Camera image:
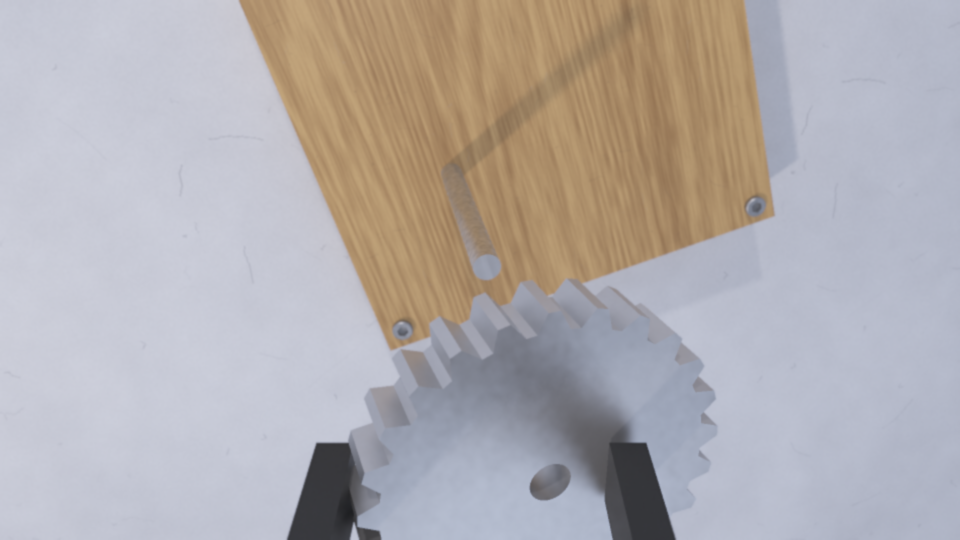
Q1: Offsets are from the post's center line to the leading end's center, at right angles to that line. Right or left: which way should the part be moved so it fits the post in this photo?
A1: right
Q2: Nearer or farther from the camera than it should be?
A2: farther
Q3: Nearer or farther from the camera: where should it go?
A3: nearer
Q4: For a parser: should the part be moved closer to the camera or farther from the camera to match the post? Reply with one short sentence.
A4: It should be moved closer to the camera.
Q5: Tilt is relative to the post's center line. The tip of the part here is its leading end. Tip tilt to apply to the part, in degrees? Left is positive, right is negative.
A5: -10°
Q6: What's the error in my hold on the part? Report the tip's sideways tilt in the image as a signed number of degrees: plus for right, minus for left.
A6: -10°
